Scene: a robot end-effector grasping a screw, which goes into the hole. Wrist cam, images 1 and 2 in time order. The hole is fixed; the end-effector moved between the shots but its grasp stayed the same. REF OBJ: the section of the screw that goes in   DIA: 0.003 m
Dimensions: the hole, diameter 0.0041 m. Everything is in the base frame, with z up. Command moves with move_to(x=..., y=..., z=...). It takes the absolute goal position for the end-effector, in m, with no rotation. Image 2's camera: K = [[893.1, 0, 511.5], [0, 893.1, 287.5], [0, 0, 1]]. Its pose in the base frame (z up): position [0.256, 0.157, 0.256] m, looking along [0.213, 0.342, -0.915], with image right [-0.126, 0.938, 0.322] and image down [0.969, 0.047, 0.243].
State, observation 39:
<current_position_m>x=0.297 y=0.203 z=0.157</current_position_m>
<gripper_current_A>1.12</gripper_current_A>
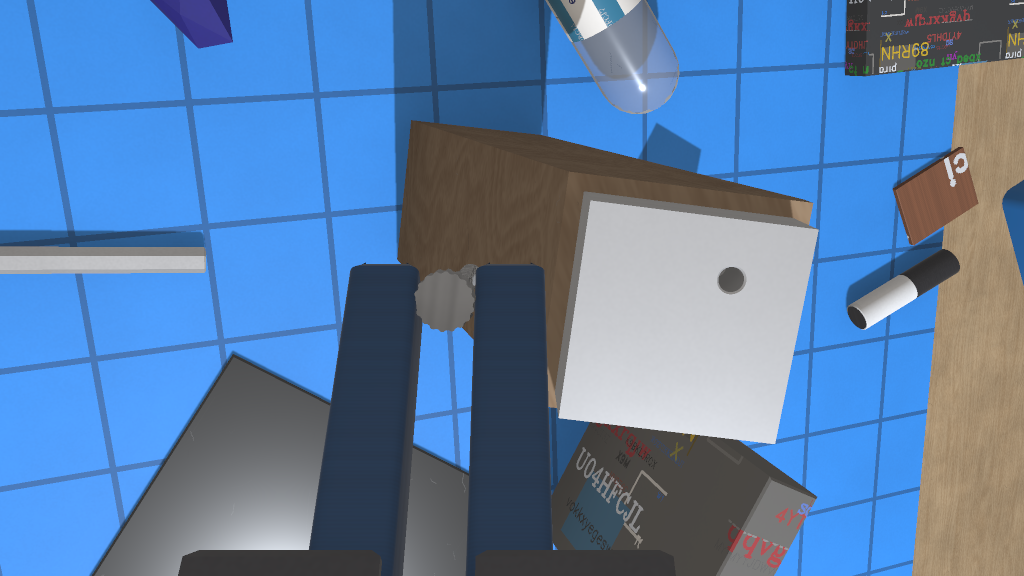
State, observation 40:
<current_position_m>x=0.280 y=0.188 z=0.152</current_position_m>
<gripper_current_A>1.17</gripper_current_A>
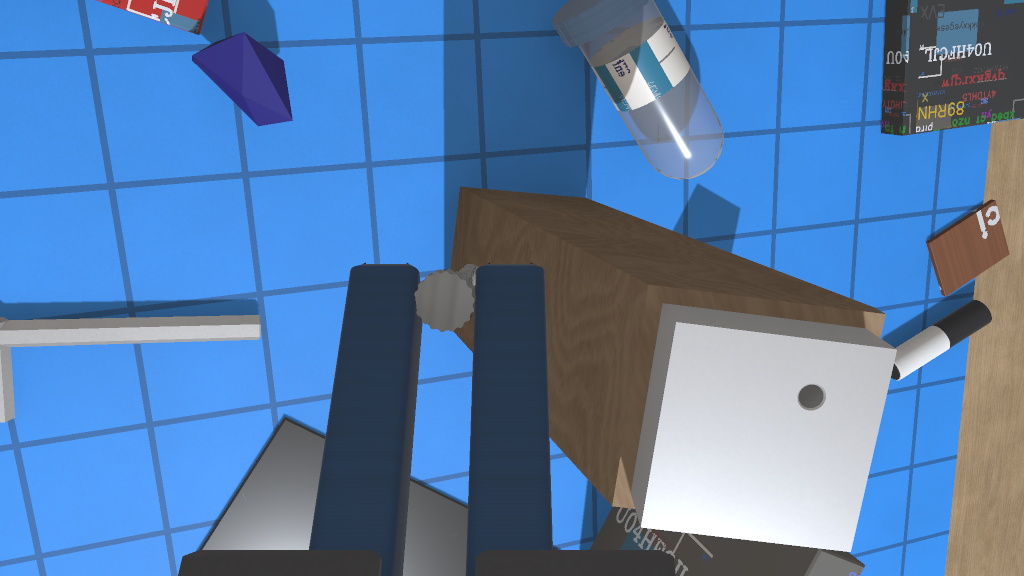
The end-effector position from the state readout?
x=0.280 y=0.188 z=0.152
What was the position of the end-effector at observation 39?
x=0.297 y=0.203 z=0.157
